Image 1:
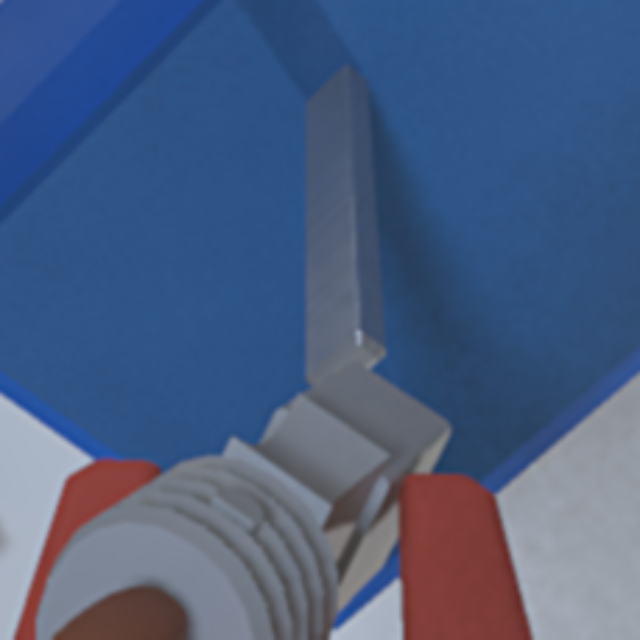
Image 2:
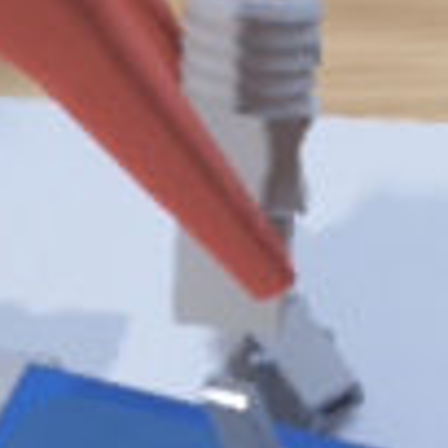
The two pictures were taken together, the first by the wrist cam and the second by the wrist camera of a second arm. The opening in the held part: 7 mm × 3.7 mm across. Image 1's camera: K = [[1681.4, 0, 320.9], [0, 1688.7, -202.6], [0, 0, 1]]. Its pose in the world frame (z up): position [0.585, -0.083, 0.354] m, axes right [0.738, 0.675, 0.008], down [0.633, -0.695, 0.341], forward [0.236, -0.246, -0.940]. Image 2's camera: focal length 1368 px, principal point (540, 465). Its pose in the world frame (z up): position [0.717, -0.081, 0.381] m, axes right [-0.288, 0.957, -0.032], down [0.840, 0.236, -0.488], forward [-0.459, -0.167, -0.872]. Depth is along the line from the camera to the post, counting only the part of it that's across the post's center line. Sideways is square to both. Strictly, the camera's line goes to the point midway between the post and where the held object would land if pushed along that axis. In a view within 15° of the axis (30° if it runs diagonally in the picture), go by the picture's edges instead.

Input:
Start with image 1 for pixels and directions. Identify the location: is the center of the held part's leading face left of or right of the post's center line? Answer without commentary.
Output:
right
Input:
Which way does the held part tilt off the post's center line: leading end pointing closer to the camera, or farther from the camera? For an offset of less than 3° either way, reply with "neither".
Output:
farther
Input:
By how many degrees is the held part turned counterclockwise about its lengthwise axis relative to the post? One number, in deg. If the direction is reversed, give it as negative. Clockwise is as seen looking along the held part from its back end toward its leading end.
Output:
19
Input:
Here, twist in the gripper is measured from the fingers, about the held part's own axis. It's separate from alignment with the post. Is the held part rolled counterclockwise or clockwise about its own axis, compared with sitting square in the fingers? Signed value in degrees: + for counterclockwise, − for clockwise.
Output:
-25
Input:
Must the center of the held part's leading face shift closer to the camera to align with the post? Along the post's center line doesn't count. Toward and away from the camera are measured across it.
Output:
no
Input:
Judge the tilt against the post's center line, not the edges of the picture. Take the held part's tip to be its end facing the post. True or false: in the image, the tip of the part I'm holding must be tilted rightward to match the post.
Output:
False
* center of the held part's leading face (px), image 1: (366, 462)
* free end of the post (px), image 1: (346, 371)
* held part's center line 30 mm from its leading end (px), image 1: (184, 616)
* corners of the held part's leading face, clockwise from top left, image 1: (353, 356), (455, 424), (381, 570), (281, 500)
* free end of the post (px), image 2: (226, 387)
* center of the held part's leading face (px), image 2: (229, 314)
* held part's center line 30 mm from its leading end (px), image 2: (251, 39)
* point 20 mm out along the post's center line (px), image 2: (182, 285)
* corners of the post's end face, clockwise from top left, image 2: (209, 374), (251, 384), (244, 399), (202, 389)
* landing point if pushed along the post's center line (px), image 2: (256, 383)
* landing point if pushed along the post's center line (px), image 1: (360, 335)
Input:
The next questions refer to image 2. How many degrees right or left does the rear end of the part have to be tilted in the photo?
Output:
23° left.
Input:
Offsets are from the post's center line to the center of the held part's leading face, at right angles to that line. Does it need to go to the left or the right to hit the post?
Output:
left
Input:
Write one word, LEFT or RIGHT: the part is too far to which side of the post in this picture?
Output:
RIGHT
